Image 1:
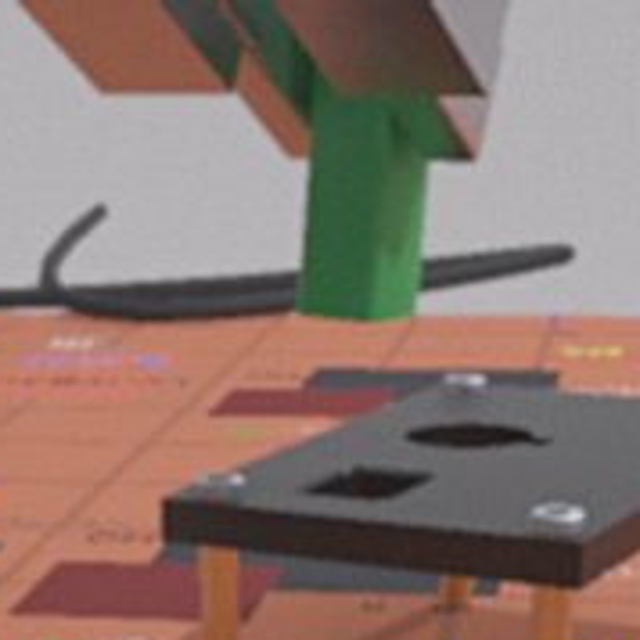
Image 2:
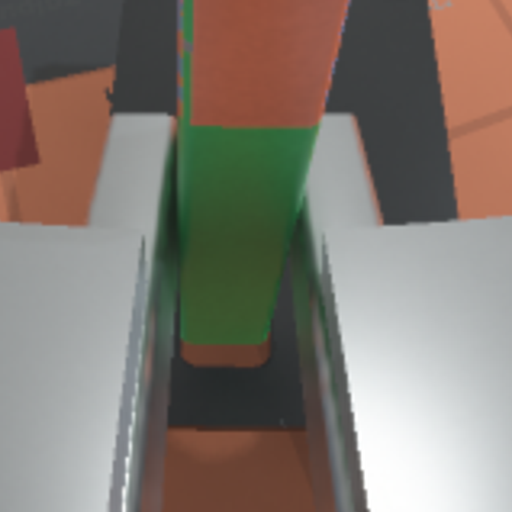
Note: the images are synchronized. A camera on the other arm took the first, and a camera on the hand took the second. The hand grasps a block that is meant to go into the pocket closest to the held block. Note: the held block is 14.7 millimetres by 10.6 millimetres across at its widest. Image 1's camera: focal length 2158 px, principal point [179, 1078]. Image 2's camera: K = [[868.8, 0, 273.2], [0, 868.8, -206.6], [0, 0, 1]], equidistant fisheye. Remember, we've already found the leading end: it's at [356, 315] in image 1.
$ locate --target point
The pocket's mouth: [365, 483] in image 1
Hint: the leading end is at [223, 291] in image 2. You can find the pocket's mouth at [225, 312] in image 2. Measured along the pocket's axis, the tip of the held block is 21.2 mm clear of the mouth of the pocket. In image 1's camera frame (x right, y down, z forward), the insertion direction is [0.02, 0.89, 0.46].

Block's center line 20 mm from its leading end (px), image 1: [371, 141]
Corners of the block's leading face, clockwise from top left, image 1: [292, 315], [342, 307], [419, 315], [371, 324]
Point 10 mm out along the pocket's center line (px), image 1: [366, 404]
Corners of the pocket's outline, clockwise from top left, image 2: [184, 259], [269, 261], [270, 365], [179, 363]
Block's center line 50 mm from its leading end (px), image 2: [246, 73]
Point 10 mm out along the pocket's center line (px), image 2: [224, 293]
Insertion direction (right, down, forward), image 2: [-0.03, 0.76, 0.64]
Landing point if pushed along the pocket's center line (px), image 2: [225, 331]
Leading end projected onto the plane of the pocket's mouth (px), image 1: [354, 487]
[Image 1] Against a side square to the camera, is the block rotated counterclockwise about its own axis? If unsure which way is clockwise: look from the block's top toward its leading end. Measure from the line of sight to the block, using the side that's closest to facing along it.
No
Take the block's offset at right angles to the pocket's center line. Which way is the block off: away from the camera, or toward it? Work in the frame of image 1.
toward
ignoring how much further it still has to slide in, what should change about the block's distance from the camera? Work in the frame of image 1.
make it farther
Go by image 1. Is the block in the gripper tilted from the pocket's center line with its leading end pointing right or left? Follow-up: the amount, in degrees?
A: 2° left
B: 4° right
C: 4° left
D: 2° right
C
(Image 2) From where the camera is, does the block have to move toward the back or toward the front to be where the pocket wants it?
back
